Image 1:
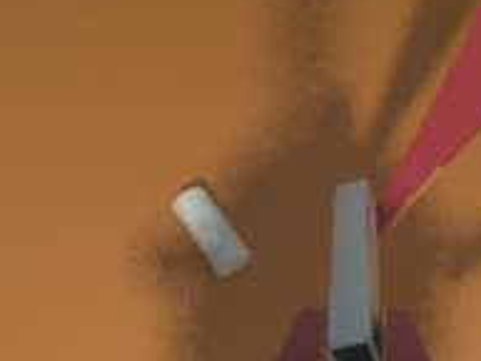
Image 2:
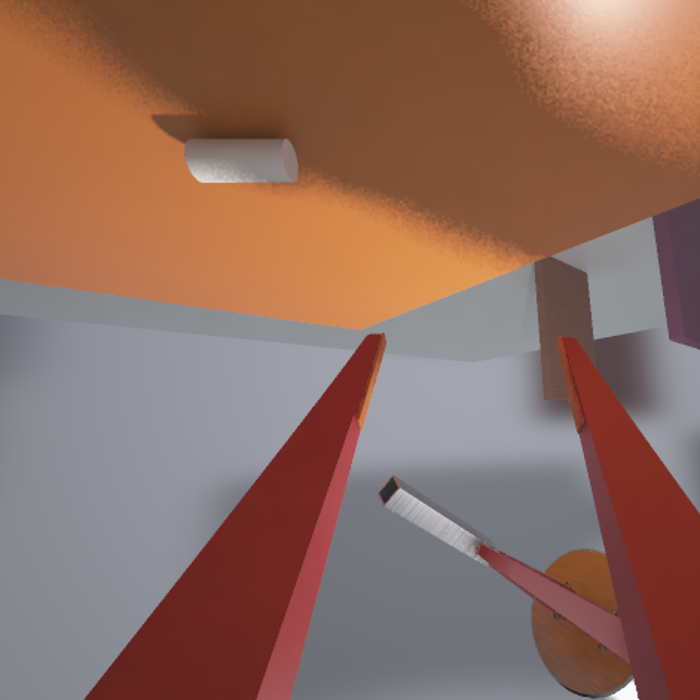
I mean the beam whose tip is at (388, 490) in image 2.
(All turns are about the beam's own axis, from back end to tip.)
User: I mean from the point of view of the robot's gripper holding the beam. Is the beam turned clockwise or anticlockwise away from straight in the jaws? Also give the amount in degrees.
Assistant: 17° anticlockwise
